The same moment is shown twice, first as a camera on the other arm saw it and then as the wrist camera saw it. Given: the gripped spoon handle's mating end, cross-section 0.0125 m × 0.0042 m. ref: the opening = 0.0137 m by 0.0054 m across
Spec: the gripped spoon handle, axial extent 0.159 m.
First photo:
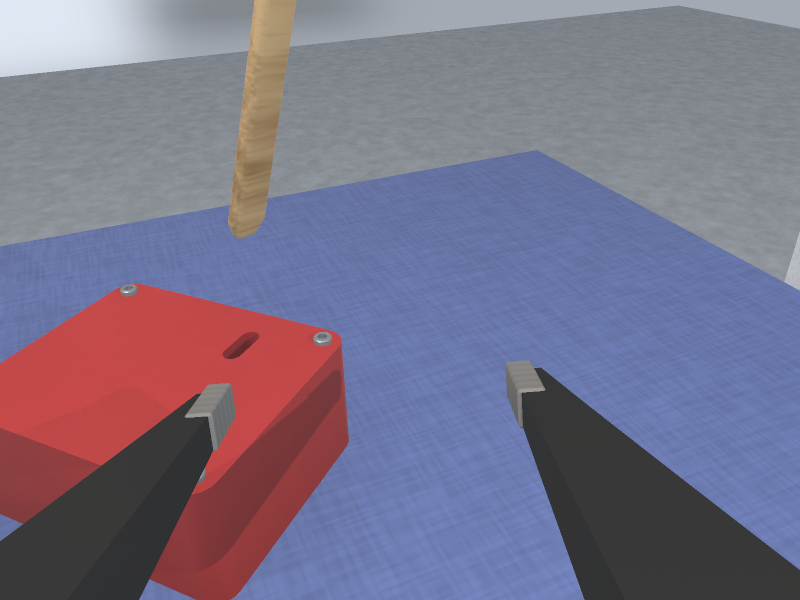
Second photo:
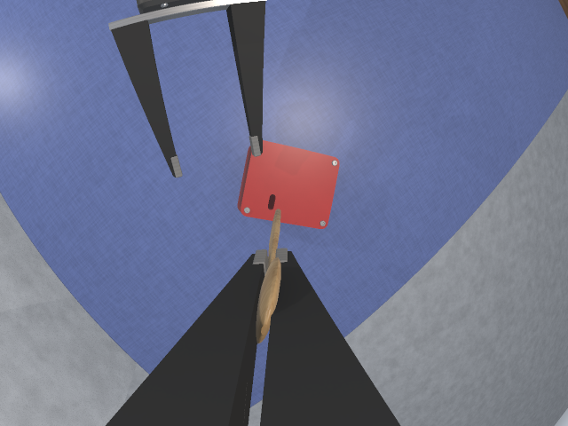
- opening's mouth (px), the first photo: (241, 345)
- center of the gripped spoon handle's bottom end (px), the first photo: (244, 234)
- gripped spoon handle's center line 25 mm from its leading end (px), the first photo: (256, 143)
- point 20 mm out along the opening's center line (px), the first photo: (230, 282)
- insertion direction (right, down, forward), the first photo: [0.02, 0.86, 0.52]
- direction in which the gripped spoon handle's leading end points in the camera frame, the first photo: [-0.22, 0.85, 0.47]
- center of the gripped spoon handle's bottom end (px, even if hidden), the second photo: (276, 215)
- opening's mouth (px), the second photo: (271, 202)
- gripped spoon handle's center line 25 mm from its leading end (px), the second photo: (276, 223)
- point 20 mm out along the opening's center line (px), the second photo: (276, 204)
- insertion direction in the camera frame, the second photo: [-0.23, -0.12, 0.97]
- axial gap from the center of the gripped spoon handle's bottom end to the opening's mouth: 0.030 m
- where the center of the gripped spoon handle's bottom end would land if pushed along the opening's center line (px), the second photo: (269, 211)
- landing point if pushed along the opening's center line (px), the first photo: (258, 329)

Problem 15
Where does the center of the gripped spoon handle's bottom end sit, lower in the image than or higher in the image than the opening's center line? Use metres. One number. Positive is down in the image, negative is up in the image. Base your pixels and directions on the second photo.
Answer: 0.008

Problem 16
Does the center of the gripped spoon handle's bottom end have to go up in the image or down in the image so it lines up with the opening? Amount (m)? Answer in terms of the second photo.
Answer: 0.008 m up

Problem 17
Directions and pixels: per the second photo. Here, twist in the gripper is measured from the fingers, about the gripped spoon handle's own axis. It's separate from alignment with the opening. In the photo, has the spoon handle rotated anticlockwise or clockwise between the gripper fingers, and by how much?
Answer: It has rotated 21° clockwise between the fingers.

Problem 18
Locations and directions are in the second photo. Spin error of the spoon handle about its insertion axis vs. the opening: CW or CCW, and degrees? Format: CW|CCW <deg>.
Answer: CW 4

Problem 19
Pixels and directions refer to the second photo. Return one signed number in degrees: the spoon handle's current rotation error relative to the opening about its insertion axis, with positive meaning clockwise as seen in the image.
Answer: 4

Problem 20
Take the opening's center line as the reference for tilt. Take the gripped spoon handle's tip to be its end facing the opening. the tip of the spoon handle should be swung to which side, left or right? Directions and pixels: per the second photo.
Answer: left

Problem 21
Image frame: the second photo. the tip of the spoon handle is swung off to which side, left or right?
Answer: right

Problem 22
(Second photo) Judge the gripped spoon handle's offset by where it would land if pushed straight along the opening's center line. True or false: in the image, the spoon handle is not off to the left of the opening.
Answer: False

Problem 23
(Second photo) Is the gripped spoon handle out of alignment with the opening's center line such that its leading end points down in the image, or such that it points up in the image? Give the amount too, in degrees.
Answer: 5 deg up

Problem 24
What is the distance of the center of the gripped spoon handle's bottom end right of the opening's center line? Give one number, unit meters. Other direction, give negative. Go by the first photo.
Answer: 0.005

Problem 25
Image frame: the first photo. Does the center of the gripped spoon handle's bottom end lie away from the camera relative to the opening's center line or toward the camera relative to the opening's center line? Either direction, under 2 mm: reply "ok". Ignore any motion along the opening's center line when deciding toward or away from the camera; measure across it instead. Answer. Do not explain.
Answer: away

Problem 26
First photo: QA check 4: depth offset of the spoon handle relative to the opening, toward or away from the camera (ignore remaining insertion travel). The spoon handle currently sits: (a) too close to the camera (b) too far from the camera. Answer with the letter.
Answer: b
